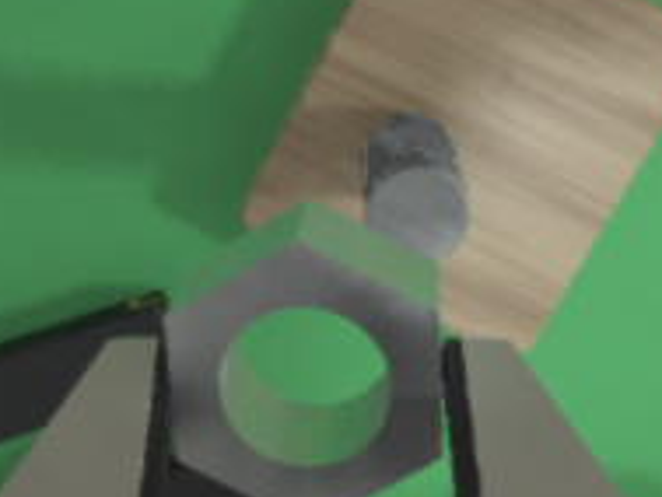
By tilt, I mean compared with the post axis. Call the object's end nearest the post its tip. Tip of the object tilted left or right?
Right

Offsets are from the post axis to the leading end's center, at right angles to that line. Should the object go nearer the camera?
No

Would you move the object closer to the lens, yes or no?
No

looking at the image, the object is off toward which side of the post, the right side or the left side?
the left side
